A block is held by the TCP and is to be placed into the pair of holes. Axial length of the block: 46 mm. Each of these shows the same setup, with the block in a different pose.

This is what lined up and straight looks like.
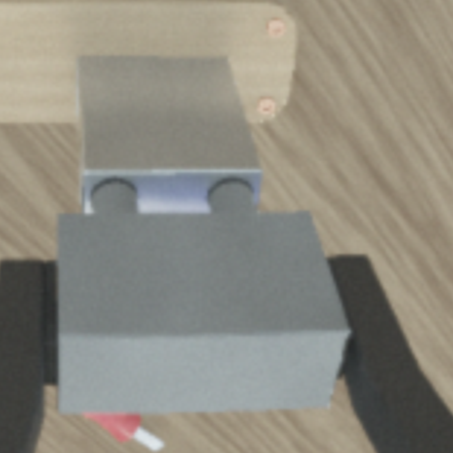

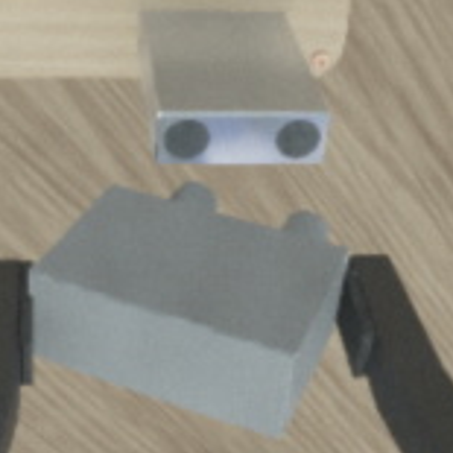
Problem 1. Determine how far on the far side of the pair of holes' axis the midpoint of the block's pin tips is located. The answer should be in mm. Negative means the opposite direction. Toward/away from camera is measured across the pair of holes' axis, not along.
8

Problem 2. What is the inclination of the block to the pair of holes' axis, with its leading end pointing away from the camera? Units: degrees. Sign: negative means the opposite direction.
14
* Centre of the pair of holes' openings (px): [242, 139]

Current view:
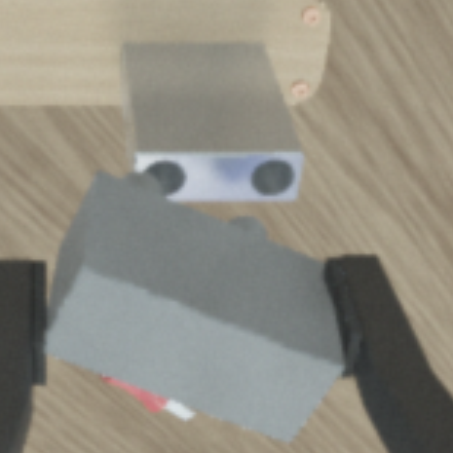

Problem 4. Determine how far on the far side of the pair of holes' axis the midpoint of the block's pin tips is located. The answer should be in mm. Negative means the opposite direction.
-2

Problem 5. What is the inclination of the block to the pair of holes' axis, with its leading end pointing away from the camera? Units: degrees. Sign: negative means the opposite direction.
10
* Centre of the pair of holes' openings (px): [218, 178]

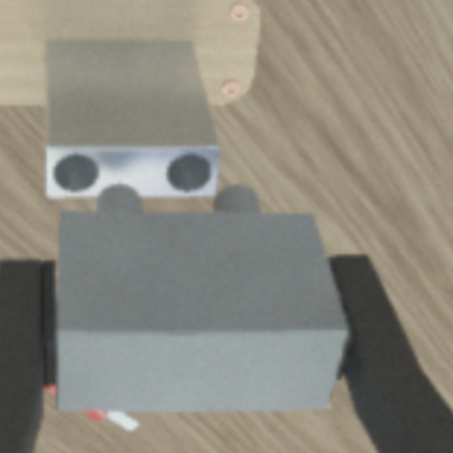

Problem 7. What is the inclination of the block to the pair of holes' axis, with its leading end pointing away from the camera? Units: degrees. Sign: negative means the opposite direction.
1
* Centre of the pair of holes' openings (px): [132, 173]

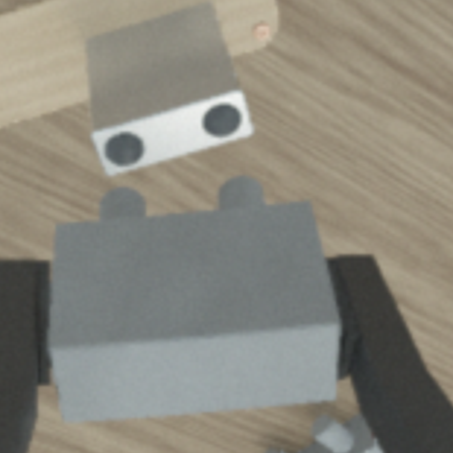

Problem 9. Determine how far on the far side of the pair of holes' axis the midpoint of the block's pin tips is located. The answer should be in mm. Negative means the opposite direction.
-7

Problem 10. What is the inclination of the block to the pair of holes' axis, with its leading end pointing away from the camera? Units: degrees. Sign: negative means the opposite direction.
0
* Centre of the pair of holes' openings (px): [173, 134]

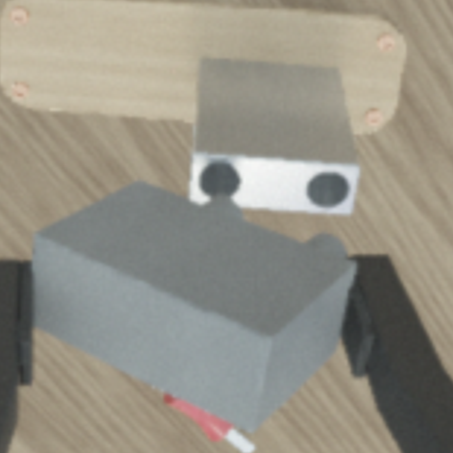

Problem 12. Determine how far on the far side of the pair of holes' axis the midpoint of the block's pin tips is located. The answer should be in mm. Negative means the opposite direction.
0

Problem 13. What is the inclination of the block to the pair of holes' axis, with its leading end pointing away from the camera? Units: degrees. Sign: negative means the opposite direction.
15
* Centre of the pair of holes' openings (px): [273, 185]

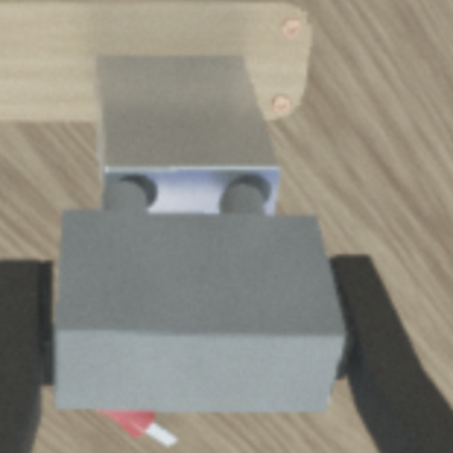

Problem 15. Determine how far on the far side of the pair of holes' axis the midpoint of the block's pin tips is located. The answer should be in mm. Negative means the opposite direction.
-2

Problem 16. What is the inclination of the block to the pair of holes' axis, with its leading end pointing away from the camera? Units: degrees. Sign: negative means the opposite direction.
1
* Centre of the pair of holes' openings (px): [192, 193]

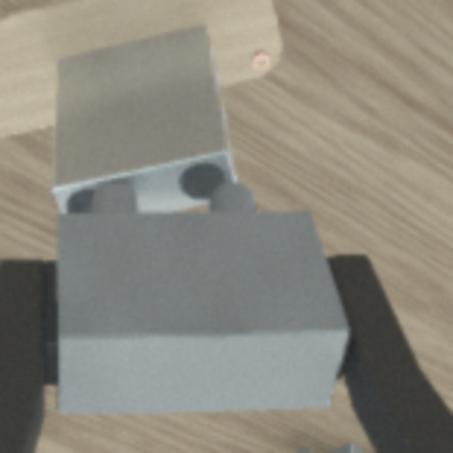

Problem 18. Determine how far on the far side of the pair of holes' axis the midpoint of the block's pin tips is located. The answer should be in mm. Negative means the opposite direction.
1

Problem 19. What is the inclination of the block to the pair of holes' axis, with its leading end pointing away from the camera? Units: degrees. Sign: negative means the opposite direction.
4
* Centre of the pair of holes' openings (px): [145, 194]
